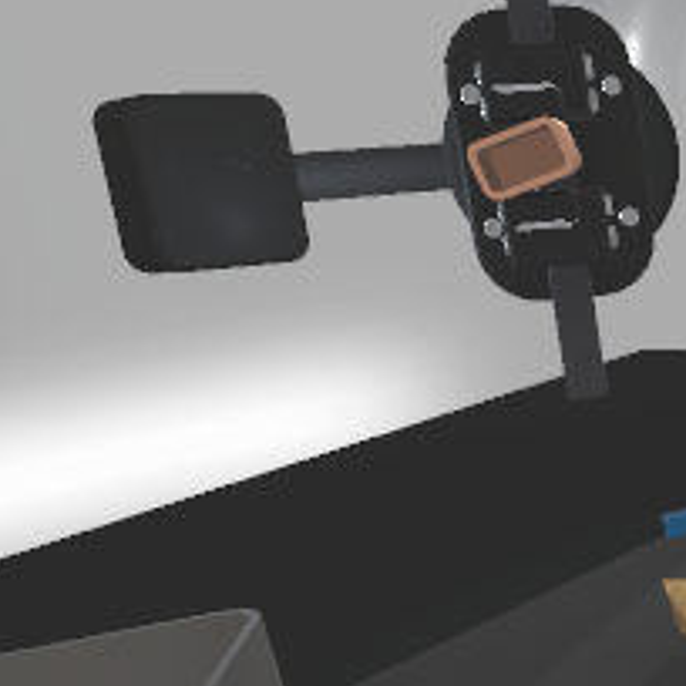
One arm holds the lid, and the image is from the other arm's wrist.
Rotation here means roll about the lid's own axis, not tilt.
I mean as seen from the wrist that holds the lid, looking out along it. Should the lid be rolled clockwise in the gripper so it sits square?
No
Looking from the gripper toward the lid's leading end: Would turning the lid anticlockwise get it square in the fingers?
Yes
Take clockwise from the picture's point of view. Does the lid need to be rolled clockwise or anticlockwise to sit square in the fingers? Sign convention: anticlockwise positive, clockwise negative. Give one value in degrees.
-16
